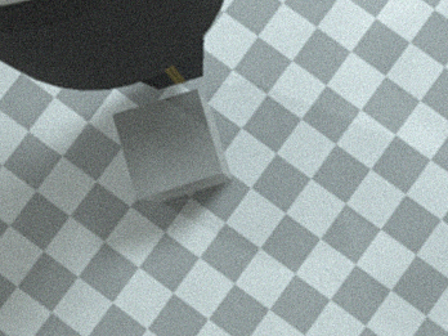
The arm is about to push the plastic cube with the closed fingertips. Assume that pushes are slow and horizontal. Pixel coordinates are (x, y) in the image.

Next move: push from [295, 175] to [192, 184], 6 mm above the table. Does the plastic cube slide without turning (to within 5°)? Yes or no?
No
